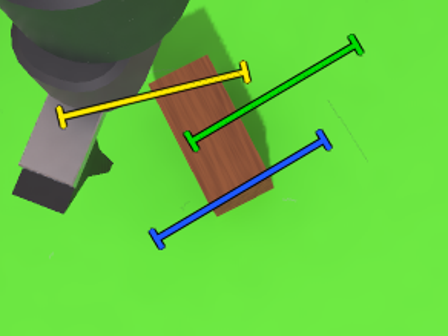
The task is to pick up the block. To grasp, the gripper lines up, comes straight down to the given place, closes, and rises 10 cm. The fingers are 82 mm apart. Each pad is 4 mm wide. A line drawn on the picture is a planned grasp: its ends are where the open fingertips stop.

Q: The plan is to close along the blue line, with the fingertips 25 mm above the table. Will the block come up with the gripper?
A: Yes
